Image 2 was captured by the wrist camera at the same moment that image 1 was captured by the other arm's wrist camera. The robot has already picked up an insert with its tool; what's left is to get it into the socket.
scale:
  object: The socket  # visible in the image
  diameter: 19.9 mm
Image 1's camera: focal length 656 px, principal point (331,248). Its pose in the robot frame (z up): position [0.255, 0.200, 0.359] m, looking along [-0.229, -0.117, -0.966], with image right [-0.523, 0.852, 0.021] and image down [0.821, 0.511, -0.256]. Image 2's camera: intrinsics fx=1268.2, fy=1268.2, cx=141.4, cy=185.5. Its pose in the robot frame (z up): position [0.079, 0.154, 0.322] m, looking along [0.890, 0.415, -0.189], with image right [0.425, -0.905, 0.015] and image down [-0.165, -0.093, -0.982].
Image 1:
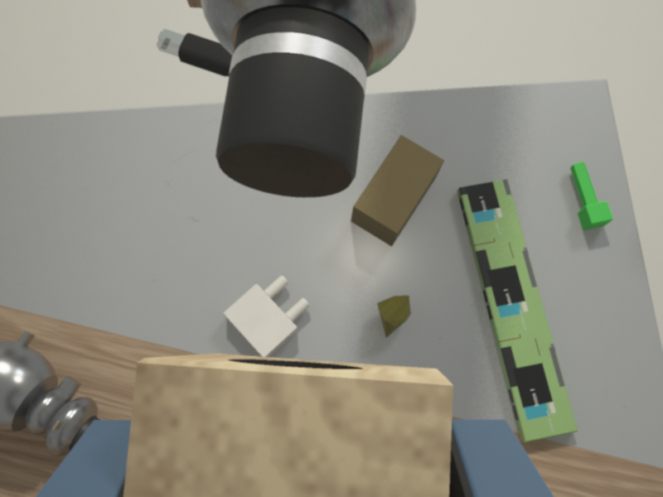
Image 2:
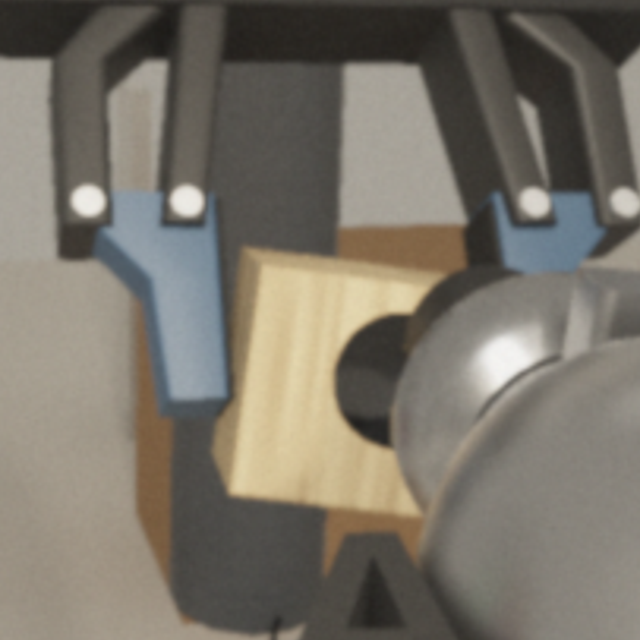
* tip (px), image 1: (285,173)
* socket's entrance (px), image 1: (296,364)
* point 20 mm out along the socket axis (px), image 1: (305,229)
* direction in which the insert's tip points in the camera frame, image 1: [-0.11, 0.95, -0.28]
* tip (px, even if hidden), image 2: (482,339)
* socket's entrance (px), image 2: (401,381)
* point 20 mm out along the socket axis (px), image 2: (442,415)
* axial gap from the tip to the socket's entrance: 25.8 mm
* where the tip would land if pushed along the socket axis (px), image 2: (423,305)
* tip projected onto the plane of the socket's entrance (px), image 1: (270,366)

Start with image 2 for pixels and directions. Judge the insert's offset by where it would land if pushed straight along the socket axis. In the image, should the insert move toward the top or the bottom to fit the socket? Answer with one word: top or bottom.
bottom

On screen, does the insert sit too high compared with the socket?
Yes

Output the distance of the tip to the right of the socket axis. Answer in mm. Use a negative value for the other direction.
3.0

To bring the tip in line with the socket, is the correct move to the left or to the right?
left

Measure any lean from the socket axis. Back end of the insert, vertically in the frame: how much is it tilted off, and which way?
9°, down

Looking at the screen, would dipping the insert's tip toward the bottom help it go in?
Yes

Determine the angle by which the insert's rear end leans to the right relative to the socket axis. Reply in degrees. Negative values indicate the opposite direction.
-3

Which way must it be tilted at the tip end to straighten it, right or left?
left

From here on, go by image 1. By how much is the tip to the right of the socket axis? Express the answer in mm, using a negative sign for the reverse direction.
-3.5

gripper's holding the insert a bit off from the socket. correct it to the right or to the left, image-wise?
to the right
